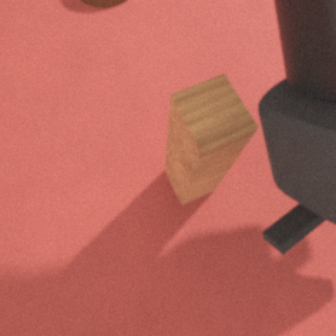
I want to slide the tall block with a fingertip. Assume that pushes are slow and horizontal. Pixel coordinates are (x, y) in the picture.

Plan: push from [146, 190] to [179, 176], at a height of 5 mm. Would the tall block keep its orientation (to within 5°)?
No.
